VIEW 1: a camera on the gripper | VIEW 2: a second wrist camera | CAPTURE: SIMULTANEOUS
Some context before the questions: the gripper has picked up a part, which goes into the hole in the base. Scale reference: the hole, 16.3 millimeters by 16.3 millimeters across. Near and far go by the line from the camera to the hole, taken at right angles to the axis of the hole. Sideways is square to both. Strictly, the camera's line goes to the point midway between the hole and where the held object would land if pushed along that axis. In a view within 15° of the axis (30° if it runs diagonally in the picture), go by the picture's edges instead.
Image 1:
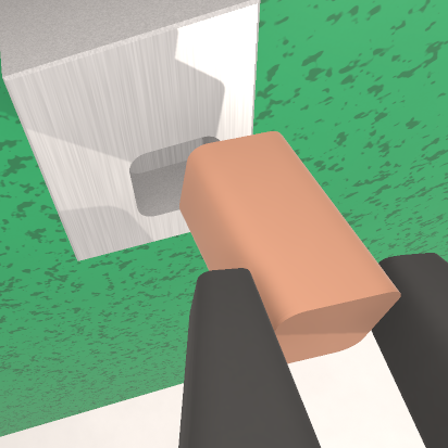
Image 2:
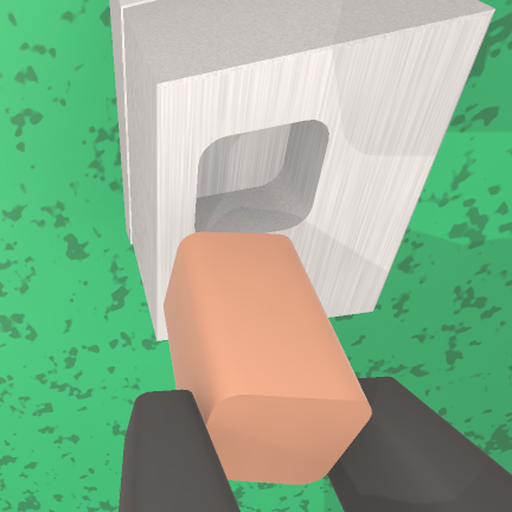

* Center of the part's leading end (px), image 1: [228, 175]
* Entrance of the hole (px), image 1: [177, 179]
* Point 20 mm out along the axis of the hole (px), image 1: [211, 266]
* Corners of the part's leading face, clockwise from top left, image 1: [189, 146], [287, 128], [261, 199], [177, 216]
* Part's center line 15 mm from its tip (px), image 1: [272, 249]
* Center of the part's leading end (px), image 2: [223, 279]
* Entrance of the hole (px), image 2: [257, 186]
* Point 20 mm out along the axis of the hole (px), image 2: [309, 276]
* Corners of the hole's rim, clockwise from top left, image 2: [199, 141], [335, 114], [307, 226], [193, 245]
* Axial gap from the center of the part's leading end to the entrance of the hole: 9.5 mm
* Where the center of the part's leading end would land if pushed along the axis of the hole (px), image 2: [207, 240]
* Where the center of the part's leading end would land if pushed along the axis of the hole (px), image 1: [209, 137]
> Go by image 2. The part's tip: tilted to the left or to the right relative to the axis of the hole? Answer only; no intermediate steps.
Right
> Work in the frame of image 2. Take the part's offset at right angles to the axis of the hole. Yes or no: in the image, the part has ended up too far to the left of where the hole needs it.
Yes
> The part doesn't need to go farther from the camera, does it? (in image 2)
No, it doesn't.
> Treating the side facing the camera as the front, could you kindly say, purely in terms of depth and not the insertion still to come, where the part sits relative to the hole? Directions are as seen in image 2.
Behind it
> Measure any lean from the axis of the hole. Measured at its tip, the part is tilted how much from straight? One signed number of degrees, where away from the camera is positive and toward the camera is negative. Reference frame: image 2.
+4°
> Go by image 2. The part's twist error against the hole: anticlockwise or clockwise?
The twist error is clockwise.
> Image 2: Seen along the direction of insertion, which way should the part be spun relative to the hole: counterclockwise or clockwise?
It should be spun counterclockwise.
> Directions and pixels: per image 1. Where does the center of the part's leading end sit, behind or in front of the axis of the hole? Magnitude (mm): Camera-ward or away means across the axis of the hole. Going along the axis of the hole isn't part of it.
6.0 mm in front
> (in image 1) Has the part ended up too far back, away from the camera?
No
